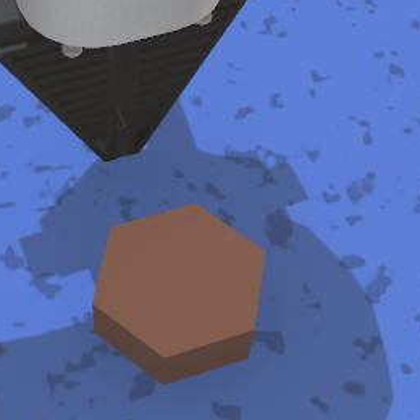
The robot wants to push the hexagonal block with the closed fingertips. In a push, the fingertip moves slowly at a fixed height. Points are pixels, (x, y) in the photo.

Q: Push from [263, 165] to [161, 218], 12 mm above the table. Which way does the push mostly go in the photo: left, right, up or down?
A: left

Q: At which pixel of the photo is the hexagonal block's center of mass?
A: [179, 292]

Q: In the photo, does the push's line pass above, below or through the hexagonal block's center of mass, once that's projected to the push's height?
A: Above it

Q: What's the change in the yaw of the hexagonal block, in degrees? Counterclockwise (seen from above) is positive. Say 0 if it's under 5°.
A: 27
